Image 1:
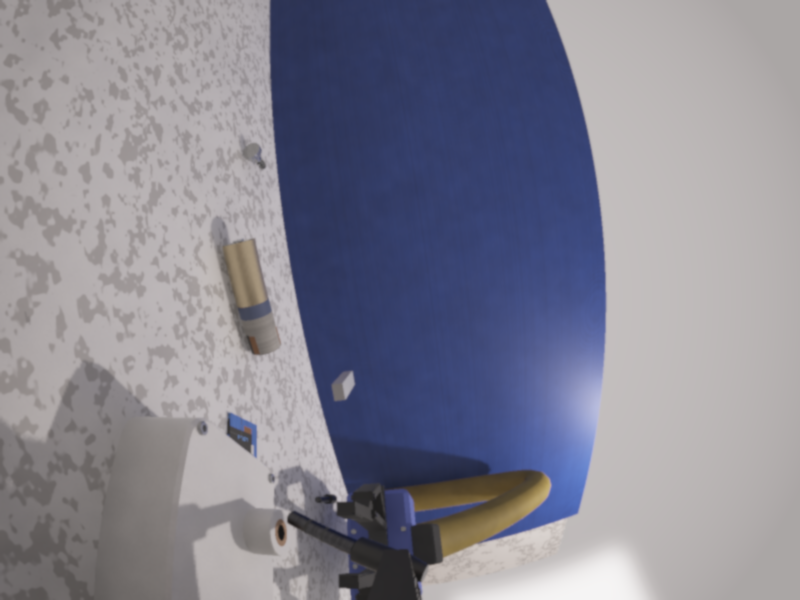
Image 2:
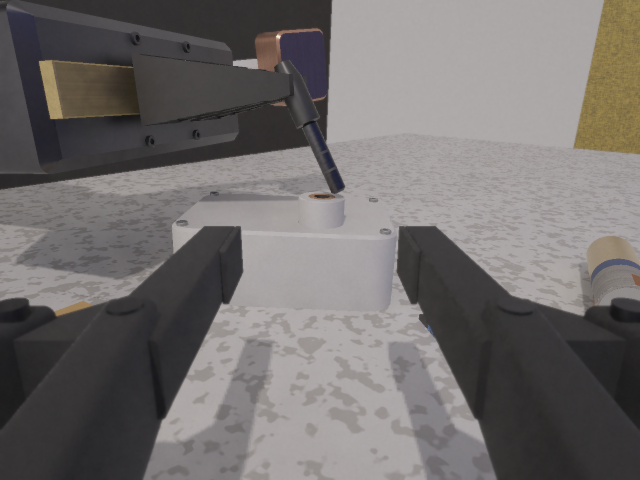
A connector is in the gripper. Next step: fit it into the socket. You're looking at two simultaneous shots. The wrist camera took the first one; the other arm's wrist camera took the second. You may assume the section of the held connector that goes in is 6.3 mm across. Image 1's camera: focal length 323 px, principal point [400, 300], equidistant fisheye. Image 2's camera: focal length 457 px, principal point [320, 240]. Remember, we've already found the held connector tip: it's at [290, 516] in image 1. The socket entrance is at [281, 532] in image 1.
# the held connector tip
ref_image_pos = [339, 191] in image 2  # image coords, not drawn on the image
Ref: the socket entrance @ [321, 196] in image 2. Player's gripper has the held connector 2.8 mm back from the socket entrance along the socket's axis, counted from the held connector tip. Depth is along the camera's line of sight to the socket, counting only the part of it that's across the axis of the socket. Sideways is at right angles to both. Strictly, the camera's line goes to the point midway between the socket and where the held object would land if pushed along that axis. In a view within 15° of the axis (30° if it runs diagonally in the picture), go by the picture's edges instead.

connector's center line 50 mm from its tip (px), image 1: [412, 569]
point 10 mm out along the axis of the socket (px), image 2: [322, 172]
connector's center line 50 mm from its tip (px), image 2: [286, 75]
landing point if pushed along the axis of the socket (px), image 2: [339, 198]
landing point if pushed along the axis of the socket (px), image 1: [283, 516]

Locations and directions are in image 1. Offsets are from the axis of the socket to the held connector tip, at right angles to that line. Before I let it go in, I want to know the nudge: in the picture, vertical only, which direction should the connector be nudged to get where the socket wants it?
Down

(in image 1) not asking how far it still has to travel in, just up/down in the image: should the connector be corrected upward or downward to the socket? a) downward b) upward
a

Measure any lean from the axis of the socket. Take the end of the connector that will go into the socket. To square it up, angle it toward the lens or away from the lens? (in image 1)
Toward the lens

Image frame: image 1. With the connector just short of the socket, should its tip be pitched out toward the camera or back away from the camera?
Out toward the camera

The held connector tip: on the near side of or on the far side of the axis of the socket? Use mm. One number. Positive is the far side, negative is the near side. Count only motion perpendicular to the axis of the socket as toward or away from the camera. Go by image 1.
3.3

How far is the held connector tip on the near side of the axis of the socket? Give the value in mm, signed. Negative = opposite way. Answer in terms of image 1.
-3.3
